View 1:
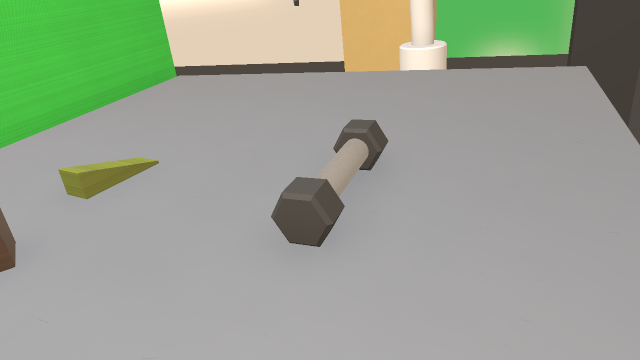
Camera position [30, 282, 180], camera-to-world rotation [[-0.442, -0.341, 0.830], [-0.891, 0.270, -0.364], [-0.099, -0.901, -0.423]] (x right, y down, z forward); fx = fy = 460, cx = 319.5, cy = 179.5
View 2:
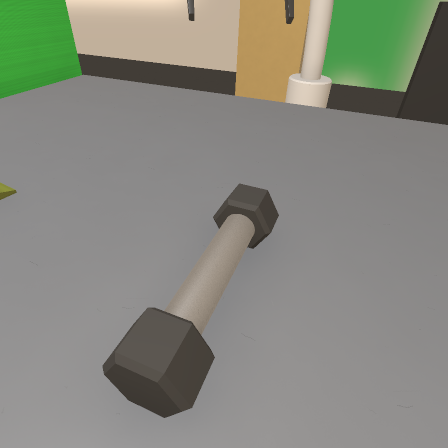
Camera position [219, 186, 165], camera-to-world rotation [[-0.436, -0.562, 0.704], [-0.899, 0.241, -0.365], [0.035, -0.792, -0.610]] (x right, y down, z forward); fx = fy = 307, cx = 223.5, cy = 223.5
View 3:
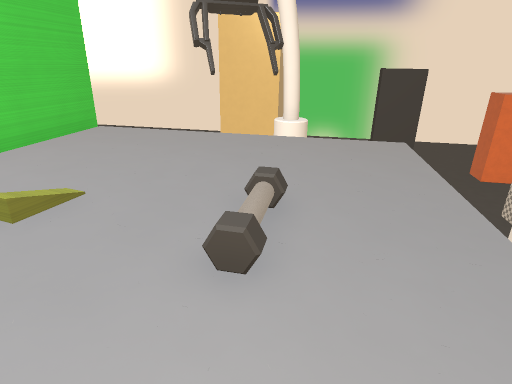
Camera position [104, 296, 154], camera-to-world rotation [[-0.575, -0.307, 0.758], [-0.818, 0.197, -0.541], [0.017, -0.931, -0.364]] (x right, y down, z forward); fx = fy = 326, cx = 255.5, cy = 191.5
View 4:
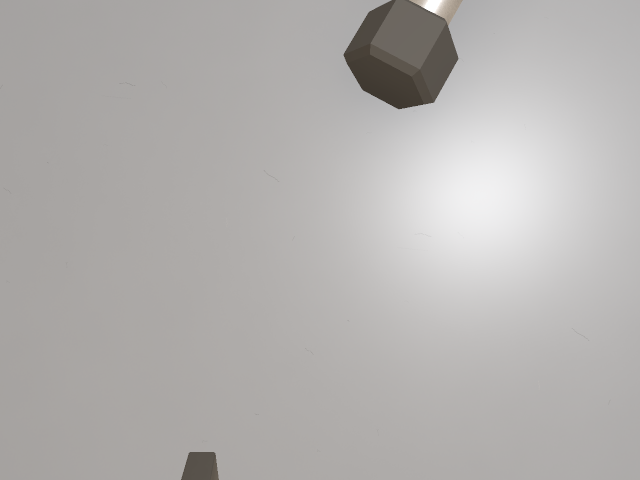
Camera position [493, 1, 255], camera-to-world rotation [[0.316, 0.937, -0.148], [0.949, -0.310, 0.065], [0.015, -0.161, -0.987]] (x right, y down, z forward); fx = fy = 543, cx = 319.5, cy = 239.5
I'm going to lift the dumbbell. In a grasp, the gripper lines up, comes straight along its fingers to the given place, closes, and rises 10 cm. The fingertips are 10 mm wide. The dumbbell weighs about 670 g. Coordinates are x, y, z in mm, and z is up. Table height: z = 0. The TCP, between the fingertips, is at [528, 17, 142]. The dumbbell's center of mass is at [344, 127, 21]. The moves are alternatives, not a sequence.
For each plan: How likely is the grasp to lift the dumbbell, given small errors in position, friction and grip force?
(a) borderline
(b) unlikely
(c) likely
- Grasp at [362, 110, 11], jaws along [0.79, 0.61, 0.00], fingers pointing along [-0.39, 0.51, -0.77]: c
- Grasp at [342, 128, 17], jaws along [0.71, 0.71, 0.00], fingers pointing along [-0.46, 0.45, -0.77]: c
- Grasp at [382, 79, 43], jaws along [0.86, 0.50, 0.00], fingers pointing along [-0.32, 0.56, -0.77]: b
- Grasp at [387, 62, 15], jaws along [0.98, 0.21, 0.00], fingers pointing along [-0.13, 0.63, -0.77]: b
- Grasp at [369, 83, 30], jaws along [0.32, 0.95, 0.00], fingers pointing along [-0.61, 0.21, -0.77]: b
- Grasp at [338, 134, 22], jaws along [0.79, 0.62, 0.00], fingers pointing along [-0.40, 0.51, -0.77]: c
